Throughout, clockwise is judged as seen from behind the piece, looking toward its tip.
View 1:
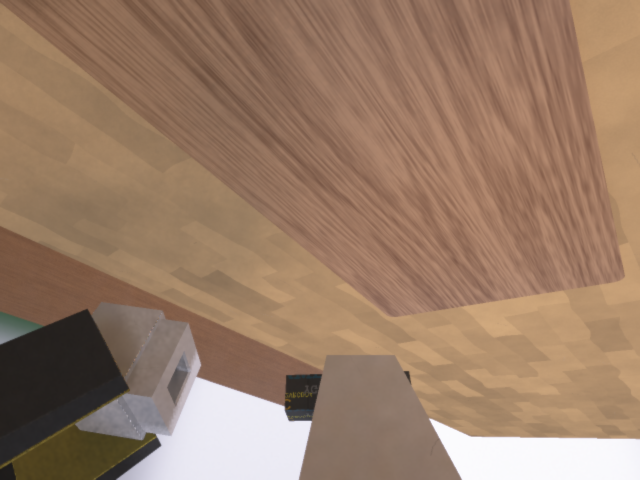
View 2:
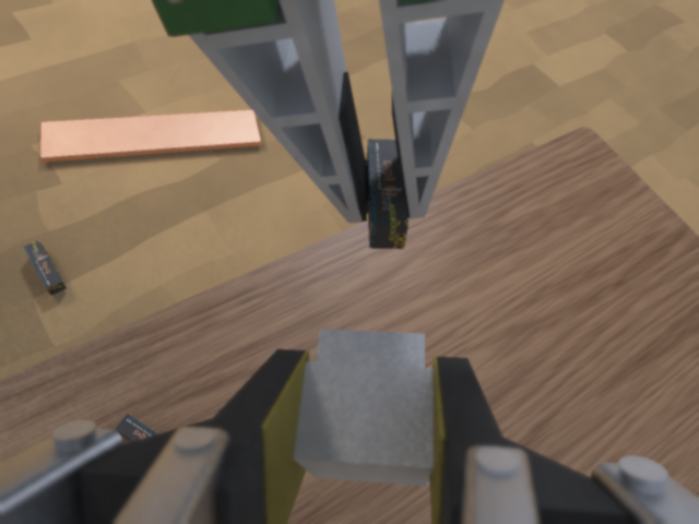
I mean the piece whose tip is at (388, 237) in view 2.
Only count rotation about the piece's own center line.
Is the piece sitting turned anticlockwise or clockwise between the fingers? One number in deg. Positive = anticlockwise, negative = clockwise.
+12
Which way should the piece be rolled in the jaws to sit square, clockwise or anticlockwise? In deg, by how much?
clockwise, 12 degrees
